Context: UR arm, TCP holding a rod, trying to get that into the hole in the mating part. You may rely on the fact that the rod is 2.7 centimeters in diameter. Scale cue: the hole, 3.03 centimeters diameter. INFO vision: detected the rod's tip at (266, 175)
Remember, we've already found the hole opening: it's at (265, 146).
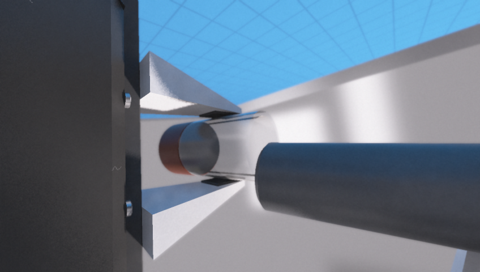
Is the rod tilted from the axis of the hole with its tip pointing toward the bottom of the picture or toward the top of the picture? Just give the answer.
up

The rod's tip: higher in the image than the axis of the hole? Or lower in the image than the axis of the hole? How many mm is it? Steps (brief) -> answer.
Tip at (266, 175), hole at (265, 146)
Gap along the axis ≈ 6.4 mm
Pushed straight in, it lands at (252, 174)
Its miss has a component of 28.1 px toward the bottom of the picture
Scale that way ≈ 2.17 px/mm
Offset = 28.1 / 2.17 = 12.9 mm
Final answer: lower, 12.9 mm

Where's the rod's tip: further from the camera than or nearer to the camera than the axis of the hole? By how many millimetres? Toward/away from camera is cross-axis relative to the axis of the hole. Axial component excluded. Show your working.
Tip at (266, 175), hole at (265, 146)
Gap along the axis ≈ 6.4 mm
Pushed straight in, it lands at (252, 174)
Its miss has a component of 12.7 px nearer to the camera
Scale that way ≈ 1.06 px/mm
Offset = 12.7 / 1.06 = 12.0 mm
Final answer: nearer, 12.0 mm

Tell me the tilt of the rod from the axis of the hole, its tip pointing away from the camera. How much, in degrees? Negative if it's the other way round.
-7

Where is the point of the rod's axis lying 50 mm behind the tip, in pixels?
(435, 191)

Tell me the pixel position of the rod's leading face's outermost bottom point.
(265, 203)

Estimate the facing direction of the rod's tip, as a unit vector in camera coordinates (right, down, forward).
[-0.88, 0.01, 0.48]

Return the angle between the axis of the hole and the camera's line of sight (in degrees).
63°

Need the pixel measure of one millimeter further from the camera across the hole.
0.9

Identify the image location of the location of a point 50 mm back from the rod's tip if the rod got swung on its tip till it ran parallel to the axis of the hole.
(444, 188)
